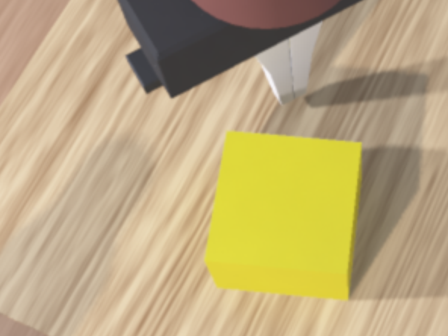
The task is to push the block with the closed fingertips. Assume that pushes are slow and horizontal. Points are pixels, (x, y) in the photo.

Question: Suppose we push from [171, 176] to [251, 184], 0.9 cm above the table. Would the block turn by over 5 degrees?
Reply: Yes.
